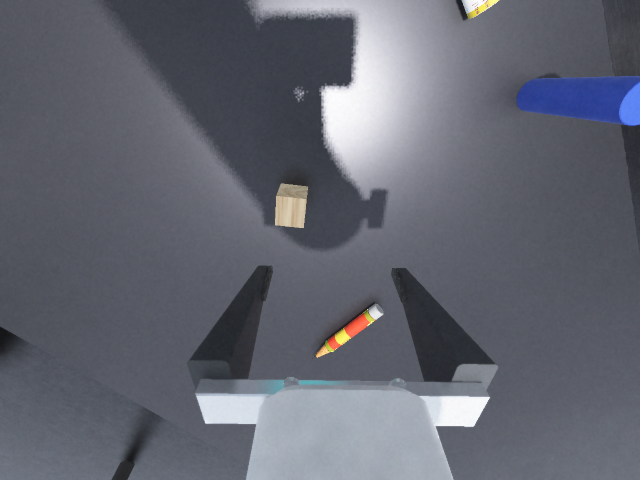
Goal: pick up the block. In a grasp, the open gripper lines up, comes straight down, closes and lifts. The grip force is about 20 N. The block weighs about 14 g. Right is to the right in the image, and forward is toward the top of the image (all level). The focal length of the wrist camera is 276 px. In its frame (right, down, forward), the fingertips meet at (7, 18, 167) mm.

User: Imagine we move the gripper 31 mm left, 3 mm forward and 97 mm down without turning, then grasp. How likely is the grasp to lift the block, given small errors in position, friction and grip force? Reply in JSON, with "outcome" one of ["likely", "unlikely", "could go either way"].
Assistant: {"outcome": "likely"}

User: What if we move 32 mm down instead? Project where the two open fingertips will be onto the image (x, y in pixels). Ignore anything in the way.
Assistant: (279, 242) and (381, 244)

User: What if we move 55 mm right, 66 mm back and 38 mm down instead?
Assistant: (351, 307) and (436, 308)

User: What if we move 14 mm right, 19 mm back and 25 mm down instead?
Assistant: (299, 269) and (399, 271)

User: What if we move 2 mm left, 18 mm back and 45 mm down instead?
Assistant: (280, 254) and (372, 255)
